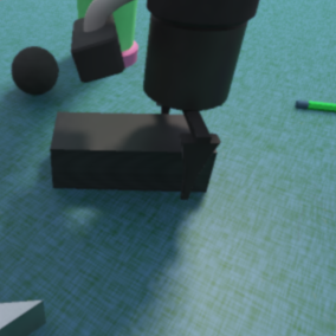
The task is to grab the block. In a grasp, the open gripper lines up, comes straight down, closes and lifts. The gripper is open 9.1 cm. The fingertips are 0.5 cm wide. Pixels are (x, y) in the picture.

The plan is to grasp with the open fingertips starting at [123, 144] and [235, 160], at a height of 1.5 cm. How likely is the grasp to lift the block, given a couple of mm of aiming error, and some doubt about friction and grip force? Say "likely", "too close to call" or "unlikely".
unlikely
